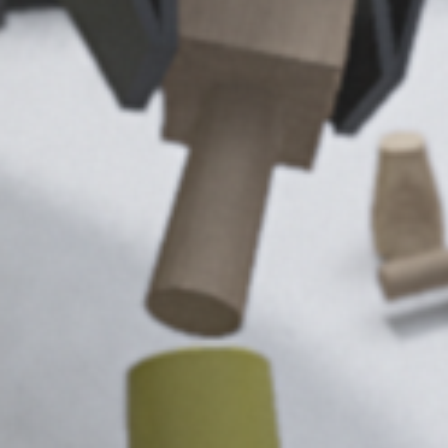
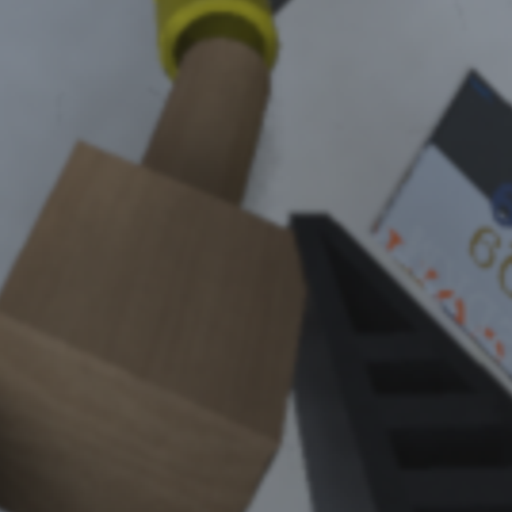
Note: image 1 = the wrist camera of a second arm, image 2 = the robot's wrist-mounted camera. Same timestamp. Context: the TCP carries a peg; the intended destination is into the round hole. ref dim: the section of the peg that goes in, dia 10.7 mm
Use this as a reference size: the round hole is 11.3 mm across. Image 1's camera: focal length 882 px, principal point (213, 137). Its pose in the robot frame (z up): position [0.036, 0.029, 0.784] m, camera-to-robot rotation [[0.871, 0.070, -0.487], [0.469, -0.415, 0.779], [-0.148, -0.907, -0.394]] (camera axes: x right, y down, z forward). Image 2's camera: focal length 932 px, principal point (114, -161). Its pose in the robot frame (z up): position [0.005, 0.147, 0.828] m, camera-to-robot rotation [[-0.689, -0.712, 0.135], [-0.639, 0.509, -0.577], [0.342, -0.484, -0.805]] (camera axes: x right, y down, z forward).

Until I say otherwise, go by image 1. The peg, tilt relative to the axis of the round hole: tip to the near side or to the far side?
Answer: Near side
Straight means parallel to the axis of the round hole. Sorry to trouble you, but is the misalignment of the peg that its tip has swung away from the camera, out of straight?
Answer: No
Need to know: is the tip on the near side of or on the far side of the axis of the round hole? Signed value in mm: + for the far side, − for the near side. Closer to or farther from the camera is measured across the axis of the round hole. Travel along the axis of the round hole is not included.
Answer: -0.1
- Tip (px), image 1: (193, 314)
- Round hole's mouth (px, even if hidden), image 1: (197, 367)
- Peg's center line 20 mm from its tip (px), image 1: (230, 162)
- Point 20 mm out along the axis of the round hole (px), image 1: (184, 191)
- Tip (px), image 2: (225, 78)
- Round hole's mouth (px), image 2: (219, 51)
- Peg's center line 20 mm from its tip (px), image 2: (184, 201)
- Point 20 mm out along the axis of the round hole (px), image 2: (241, 165)
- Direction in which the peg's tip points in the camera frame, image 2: [0.30, -0.37, 0.88]
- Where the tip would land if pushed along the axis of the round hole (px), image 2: (220, 50)
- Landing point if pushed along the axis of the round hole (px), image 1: (197, 367)
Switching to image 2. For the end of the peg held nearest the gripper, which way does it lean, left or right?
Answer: left
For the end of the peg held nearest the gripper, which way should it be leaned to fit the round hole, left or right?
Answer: right
